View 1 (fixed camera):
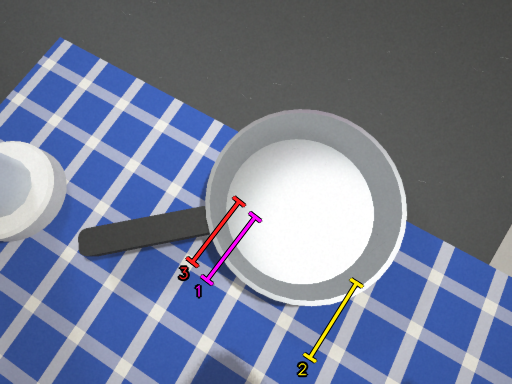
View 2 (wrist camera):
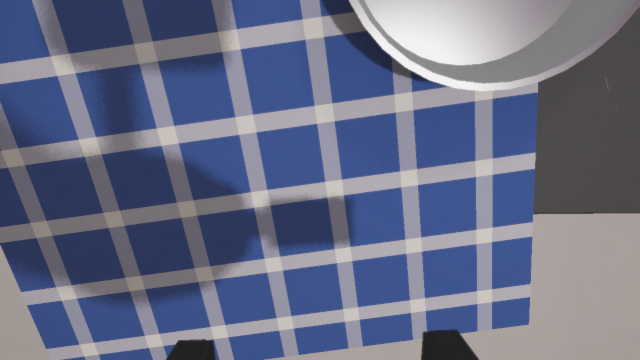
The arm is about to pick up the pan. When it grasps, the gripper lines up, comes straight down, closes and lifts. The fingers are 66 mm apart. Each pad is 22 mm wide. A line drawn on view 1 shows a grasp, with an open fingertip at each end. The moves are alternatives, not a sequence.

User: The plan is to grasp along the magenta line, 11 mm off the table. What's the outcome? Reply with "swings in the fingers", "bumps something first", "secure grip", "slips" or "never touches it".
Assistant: swings in the fingers

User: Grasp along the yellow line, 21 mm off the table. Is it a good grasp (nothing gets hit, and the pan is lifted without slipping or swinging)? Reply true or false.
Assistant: false
